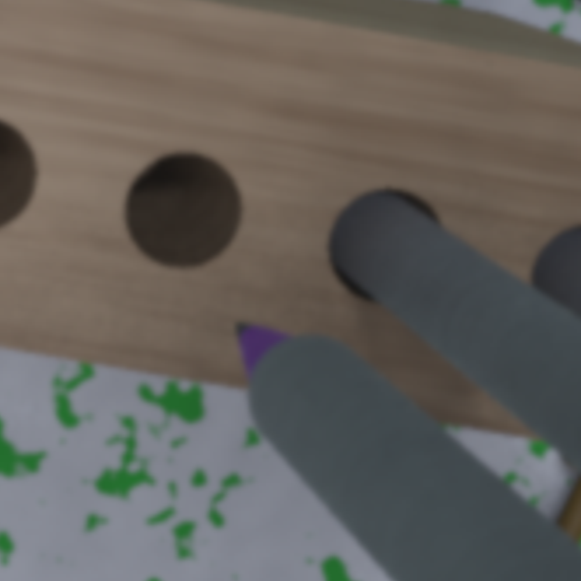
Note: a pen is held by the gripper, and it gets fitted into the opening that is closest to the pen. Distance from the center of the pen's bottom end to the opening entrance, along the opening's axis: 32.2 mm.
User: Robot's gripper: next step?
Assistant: Move the pen 1.9 mm right and 2.9 mm up in the image. Then slide it straight in.
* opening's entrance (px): (183, 210)
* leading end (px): (240, 327)
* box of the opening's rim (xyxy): [124, 151, 242, 268]
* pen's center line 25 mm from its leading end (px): (333, 418)
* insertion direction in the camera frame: [-0.02, -0.11, 0.99]
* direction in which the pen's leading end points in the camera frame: [-0.06, -0.11, 0.99]
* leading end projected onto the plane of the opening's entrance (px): (162, 240)
